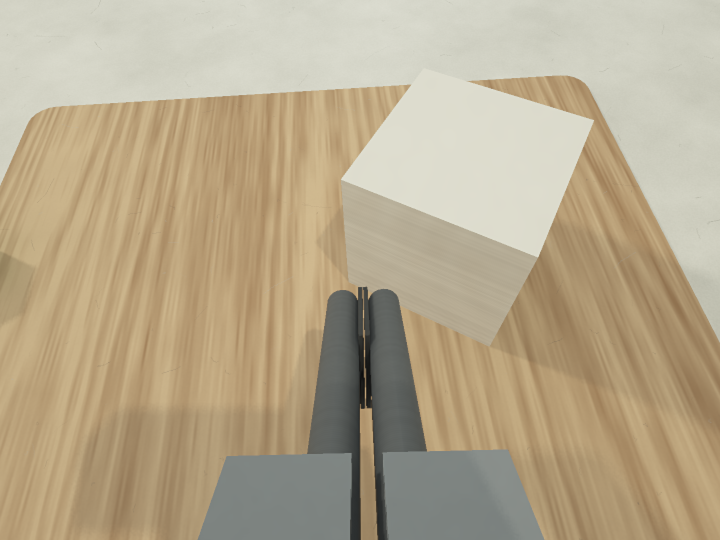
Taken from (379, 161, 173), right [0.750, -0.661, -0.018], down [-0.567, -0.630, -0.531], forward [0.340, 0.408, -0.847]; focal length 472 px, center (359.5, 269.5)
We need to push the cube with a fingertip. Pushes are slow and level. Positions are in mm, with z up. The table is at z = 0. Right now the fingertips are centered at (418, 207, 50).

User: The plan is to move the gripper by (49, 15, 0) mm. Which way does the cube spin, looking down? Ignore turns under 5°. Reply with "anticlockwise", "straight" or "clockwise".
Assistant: straight

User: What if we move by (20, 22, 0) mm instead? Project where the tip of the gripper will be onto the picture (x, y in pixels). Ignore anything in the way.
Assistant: (363, 235)

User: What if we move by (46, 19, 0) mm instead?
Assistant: (427, 199)
